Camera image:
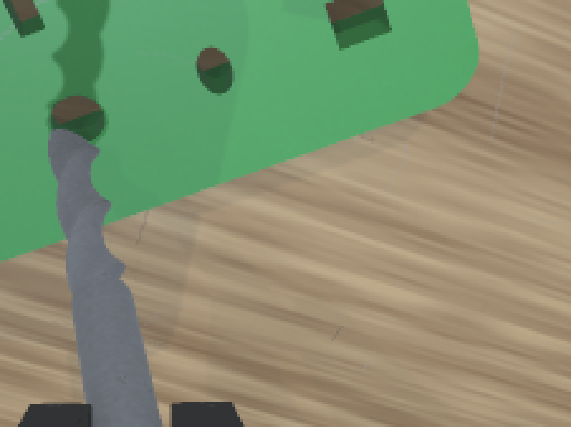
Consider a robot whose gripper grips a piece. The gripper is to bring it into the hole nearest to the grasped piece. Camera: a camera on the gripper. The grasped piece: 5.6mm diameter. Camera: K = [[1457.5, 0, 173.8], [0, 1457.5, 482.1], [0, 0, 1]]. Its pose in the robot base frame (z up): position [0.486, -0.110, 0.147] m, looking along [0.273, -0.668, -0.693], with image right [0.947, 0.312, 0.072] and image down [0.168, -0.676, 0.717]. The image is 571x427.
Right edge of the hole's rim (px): [105, 121]

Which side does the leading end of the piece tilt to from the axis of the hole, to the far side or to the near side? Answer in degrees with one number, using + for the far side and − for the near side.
+11

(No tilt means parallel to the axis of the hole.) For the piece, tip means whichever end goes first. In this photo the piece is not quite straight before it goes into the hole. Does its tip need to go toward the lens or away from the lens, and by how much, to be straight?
Toward the lens, 11°

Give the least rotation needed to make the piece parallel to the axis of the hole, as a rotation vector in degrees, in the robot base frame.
[11, 0, 0]

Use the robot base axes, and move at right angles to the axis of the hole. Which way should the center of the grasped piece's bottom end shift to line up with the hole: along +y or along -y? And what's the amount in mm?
0 mm

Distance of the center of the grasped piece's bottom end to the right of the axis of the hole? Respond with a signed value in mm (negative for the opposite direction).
-1

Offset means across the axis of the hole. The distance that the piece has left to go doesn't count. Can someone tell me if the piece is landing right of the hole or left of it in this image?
It's landing left of it.
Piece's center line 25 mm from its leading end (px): [90, 242]
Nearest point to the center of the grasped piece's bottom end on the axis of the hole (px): [78, 143]
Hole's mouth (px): [77, 122]
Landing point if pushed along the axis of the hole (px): [71, 122]
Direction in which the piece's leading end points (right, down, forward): [-0.13, -0.57, 0.81]
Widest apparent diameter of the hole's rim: 55 px
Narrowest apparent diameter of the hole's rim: 48 px
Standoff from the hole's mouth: 4 mm
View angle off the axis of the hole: 32°
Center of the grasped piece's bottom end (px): [72, 144]

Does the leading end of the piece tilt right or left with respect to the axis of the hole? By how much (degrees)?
3° left

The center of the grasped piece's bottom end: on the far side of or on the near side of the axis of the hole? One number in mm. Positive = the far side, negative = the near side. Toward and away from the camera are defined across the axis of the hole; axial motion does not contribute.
0

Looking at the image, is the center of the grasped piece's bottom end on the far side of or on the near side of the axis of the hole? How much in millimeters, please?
0 mm

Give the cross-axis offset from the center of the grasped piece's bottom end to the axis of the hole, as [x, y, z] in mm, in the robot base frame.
[0.6, 0.3, 0.0]
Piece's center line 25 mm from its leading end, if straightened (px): [78, 284]
